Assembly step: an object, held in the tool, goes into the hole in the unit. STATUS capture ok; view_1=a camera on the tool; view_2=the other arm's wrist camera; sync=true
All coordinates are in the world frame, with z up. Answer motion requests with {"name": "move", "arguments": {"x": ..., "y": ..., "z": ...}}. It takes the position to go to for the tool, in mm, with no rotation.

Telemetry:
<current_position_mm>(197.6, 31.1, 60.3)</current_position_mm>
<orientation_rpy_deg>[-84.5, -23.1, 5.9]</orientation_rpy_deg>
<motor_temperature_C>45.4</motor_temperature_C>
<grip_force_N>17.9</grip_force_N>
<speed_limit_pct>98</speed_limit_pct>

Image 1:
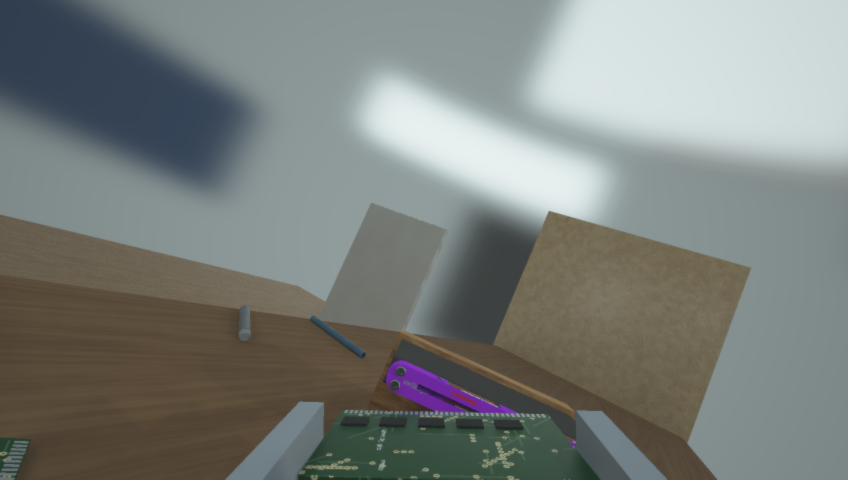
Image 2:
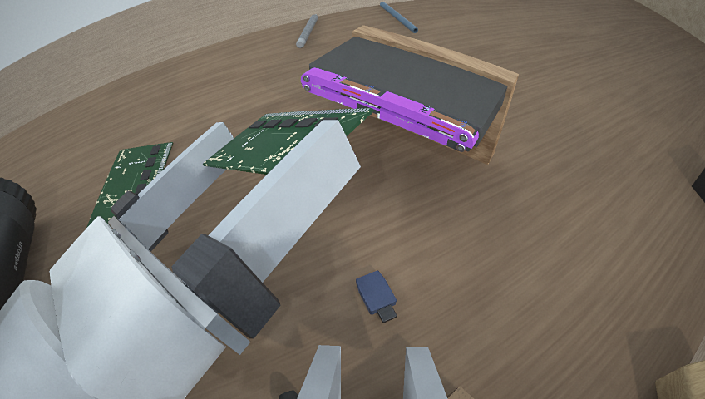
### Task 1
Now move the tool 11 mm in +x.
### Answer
{"name": "move", "arguments": {"x": 208.6, "y": 31.1, "z": 60.3}}
